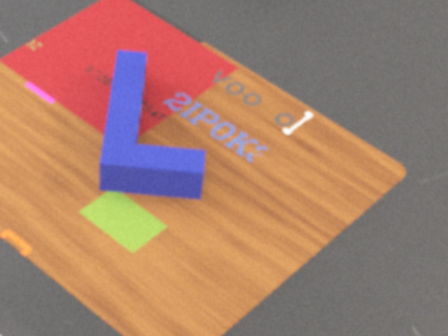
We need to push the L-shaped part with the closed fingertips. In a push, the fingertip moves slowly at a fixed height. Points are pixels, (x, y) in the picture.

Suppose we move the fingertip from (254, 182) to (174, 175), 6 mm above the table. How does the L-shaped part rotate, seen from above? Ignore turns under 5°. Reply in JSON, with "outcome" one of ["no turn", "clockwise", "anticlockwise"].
{"outcome": "clockwise"}
